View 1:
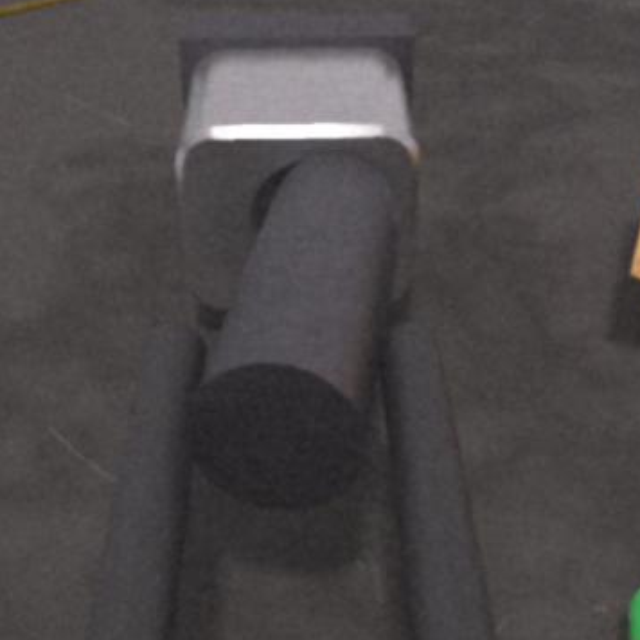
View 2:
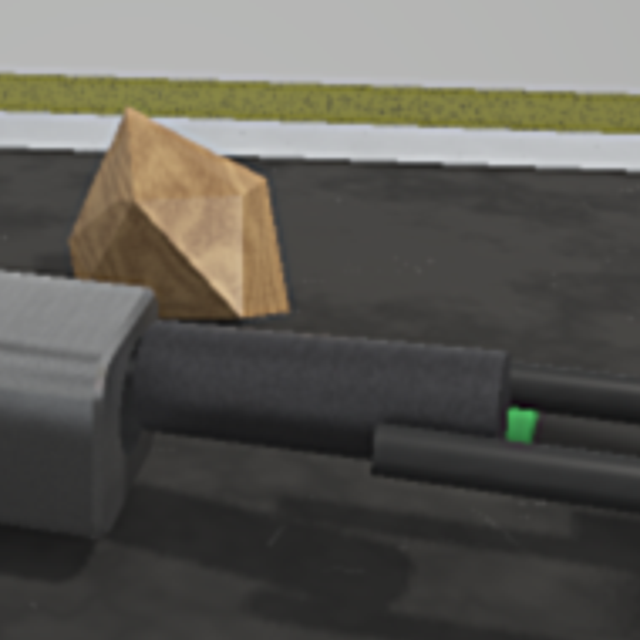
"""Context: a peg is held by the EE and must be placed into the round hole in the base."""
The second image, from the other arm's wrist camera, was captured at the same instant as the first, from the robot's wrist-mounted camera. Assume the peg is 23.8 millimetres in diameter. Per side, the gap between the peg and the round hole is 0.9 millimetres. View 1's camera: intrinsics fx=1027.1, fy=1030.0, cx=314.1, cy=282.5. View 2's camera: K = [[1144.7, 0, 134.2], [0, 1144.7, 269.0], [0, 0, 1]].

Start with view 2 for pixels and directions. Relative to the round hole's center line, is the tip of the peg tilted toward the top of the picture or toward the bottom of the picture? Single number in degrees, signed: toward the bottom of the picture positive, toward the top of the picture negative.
1
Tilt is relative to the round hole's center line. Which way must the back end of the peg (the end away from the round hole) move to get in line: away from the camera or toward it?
Away from the camera
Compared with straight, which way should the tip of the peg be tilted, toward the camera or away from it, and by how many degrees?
Toward the camera, 10°
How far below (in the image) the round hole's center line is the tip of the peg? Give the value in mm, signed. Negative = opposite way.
-4.5
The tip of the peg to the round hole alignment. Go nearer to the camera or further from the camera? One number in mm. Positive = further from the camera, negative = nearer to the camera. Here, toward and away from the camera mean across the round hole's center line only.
-2.1
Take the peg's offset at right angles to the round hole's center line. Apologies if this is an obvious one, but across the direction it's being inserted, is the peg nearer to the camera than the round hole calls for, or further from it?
further
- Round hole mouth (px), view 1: (314, 218)
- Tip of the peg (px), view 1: (335, 213)
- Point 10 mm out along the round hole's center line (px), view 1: (315, 245)
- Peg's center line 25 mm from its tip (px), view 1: (319, 273)
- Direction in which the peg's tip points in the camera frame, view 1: [0.13, -0.47, 0.87]
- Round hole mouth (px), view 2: (135, 395)
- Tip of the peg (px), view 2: (155, 376)
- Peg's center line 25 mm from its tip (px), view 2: (267, 388)
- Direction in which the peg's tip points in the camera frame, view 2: [-0.91, -0.06, 0.40]
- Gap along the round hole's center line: 3.2 mm
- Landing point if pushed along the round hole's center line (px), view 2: (140, 374)
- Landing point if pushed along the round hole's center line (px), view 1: (335, 205)
